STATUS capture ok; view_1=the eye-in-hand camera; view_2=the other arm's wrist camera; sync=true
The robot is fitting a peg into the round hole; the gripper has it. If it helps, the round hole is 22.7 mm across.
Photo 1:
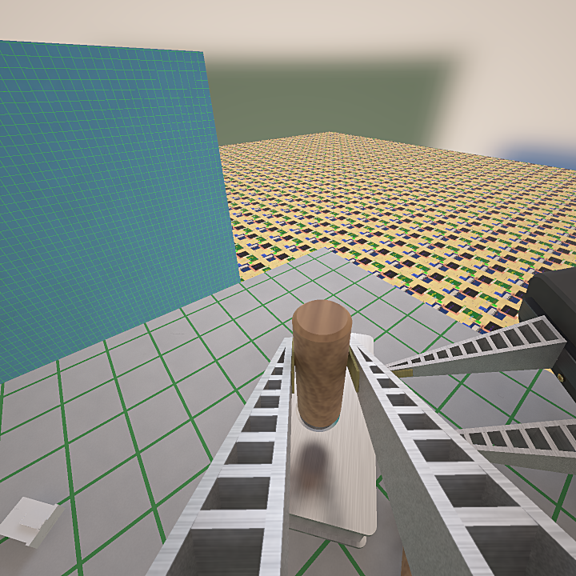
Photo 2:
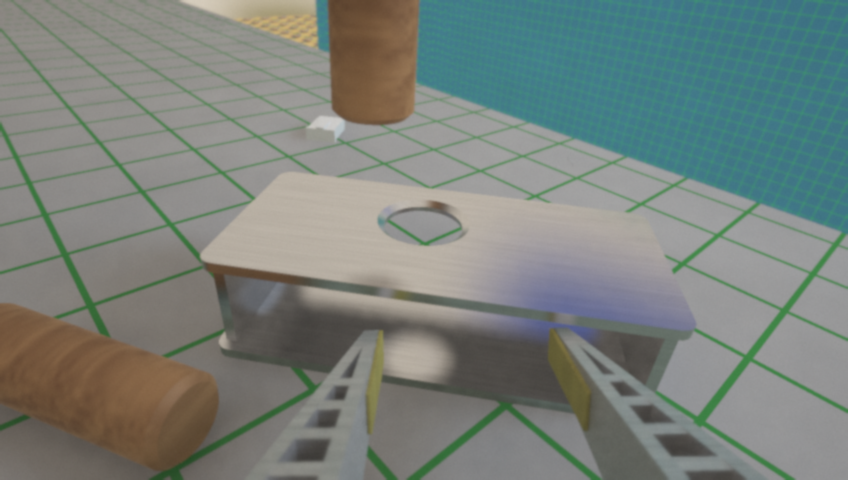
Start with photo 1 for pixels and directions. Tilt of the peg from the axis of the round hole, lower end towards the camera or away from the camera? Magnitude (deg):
0.4° away

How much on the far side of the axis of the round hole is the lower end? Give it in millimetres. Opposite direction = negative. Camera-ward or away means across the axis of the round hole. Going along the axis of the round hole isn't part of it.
-14.7

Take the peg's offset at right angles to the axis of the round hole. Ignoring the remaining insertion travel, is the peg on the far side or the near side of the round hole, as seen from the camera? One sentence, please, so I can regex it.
It is on the near side.
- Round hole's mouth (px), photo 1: (317, 409)
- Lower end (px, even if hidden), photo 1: (319, 406)
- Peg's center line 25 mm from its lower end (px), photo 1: (320, 376)
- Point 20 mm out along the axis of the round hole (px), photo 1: (319, 390)
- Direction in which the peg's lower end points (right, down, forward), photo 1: [0.04, 0.79, 0.61]
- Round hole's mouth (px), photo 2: (423, 220)
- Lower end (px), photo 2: (373, 115)
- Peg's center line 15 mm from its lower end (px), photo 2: (373, 53)
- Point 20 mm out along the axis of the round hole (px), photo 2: (428, 155)
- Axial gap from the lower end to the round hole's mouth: 29.8 mm
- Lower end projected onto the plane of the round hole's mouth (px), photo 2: (372, 216)
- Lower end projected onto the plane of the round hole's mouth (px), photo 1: (316, 434)
